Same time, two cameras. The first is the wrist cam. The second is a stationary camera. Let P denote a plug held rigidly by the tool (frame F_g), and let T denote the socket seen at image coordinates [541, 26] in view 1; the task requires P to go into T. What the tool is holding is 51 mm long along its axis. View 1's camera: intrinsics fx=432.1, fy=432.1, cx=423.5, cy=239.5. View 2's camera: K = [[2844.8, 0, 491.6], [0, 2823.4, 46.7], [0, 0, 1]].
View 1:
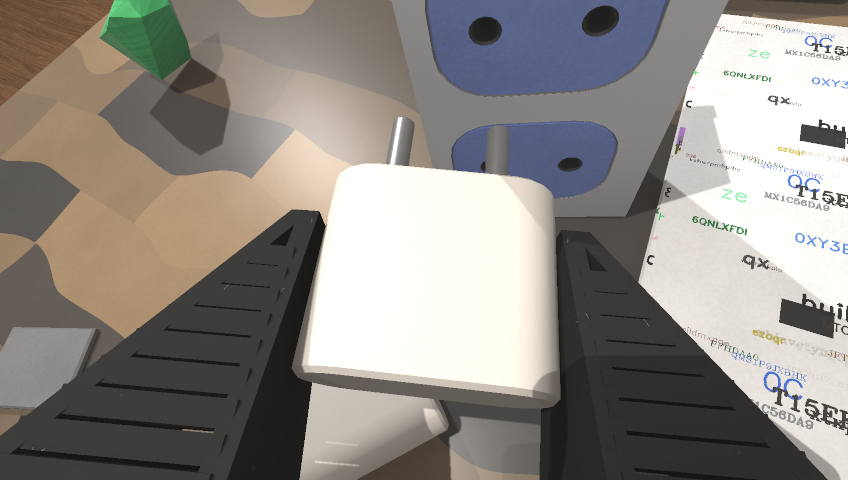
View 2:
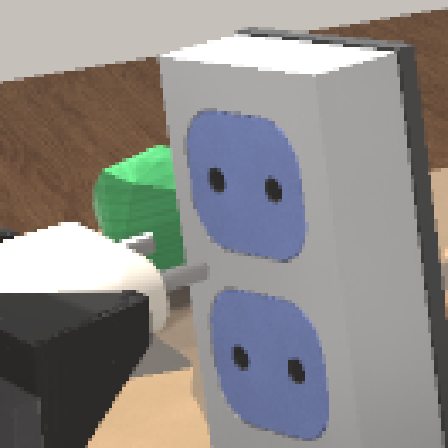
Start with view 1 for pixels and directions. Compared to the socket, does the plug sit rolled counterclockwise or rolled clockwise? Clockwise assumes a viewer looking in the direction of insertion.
clockwise

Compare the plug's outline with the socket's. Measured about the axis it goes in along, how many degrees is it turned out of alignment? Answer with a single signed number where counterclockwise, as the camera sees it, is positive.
-10 degrees

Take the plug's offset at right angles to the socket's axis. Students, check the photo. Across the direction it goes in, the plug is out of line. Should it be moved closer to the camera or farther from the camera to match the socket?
Closer

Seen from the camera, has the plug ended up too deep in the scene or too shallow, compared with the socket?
Too deep

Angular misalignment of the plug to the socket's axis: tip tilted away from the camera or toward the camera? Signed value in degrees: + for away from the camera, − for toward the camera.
0

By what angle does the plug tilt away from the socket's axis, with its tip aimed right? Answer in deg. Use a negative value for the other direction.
1

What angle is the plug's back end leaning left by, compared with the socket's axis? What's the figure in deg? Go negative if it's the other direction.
1

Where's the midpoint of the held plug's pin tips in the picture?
(451, 126)

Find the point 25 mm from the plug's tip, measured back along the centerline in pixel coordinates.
(439, 236)

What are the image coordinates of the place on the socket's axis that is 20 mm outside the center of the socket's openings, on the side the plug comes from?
(545, 115)

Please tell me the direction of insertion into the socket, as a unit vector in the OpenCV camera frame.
[0.09, -0.89, 0.45]

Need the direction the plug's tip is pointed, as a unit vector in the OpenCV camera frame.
[0.11, -0.89, 0.45]

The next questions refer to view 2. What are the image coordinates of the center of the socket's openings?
(244, 185)

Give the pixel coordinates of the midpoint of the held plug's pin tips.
(177, 255)

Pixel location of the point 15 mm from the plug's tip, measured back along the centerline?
(118, 274)

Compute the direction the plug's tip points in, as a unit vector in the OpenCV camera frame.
[0.74, -0.21, 0.64]

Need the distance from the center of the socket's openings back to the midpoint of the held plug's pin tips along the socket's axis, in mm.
7.4

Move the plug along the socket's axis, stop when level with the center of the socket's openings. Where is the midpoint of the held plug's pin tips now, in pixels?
(205, 246)

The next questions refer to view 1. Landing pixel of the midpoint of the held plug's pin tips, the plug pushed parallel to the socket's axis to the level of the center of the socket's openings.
(453, 99)
